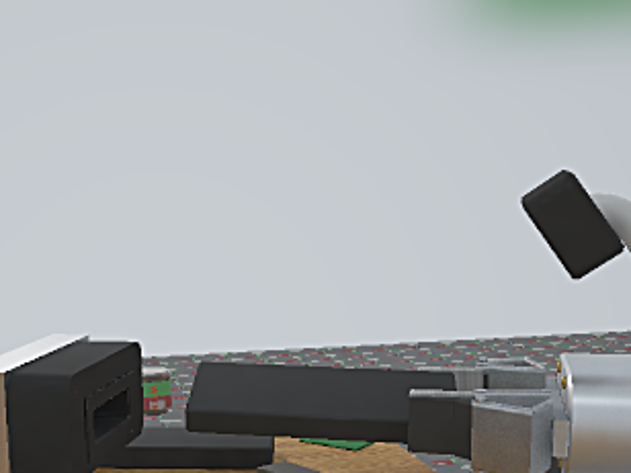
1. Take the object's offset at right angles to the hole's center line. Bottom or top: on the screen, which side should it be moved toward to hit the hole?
bottom

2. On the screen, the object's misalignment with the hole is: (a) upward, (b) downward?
(a) upward

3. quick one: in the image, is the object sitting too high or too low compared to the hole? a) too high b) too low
a

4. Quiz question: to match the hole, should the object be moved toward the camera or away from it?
Toward it

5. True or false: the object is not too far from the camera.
False

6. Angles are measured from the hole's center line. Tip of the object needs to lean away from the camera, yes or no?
Yes
